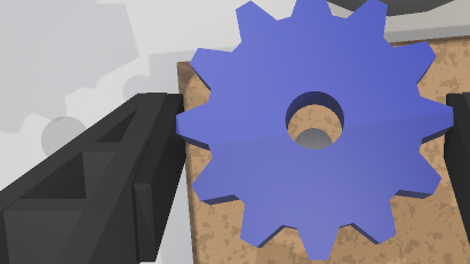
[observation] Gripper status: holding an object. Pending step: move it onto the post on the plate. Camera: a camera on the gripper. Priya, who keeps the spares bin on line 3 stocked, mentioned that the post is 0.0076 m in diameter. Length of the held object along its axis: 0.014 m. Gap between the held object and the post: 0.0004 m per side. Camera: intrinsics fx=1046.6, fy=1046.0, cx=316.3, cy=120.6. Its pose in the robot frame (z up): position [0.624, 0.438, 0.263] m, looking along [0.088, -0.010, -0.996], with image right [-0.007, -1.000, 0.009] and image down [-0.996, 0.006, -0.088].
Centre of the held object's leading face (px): (314, 131)
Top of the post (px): (313, 147)
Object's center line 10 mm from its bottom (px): (314, 123)
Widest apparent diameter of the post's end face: 39 px
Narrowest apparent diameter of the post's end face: 39 px
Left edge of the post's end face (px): (293, 147)
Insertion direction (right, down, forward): [-0.01, 0.09, 1.00]
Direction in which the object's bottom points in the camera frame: [0.00, 0.12, 0.99]
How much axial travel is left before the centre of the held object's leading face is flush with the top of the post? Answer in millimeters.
Unclear when looking along the axis: about 20 to 41 mm. A look from the side would settle it.
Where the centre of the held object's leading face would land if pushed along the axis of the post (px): (313, 146)
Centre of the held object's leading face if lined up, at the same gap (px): (314, 132)
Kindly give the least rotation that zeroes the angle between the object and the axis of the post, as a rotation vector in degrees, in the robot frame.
[0, -2, 0]
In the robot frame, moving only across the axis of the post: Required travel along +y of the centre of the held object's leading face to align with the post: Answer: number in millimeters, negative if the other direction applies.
0
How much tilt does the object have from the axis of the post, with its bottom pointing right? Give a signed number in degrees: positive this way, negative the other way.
0
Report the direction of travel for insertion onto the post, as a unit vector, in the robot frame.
[0.00, 0.00, -1.00]
